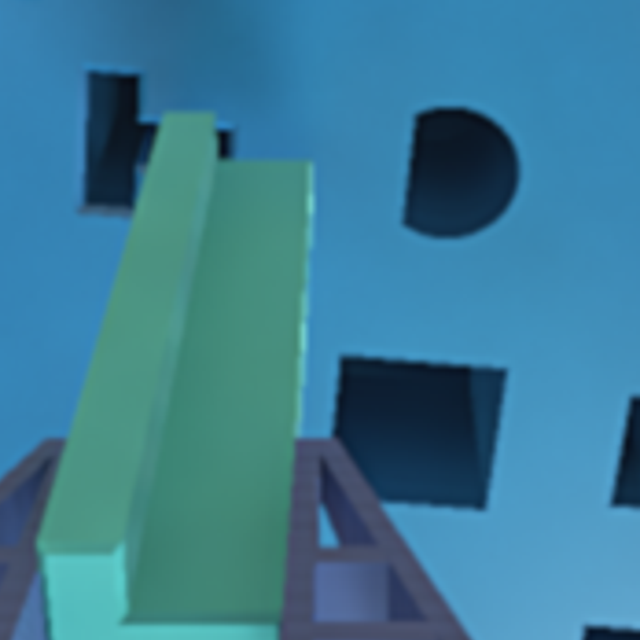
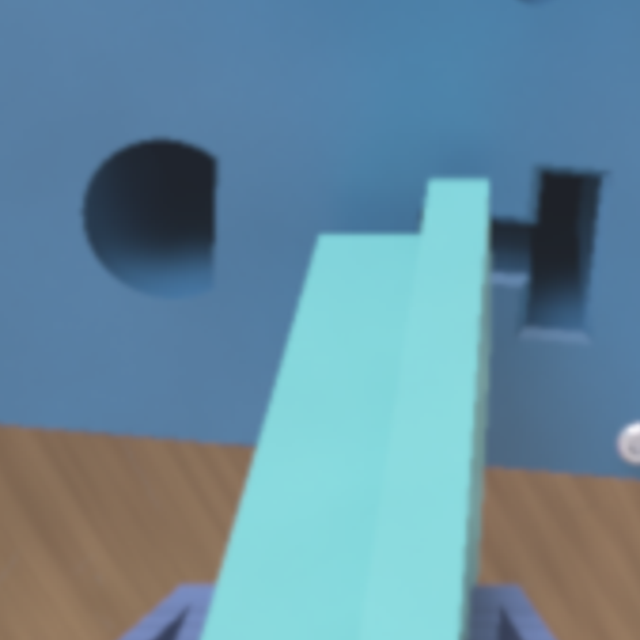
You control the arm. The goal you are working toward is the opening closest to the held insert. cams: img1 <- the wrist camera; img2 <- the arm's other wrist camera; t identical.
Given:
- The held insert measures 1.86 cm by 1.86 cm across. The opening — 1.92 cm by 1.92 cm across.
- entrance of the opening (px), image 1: [156, 147]
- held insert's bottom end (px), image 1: [240, 178]
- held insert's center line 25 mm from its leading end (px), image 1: [227, 258]
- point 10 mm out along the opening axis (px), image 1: [148, 175]
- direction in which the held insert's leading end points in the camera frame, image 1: [0.00, -0.41, 0.91]
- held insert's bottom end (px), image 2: [405, 257]
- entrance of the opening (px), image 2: [509, 251]
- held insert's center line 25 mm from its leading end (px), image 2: [390, 345]
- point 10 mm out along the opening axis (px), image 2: [508, 282]
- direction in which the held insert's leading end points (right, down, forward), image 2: [0.00, -0.40, 0.92]
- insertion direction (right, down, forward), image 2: [0.00, -0.40, 0.92]
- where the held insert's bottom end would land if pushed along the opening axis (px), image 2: [408, 237]
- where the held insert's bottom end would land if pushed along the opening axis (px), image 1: [243, 159]
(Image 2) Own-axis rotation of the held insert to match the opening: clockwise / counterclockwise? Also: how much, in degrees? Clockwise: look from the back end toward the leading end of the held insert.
6° clockwise
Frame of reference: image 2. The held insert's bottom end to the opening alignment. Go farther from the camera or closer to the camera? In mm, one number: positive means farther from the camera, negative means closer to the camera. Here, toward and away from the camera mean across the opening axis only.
0
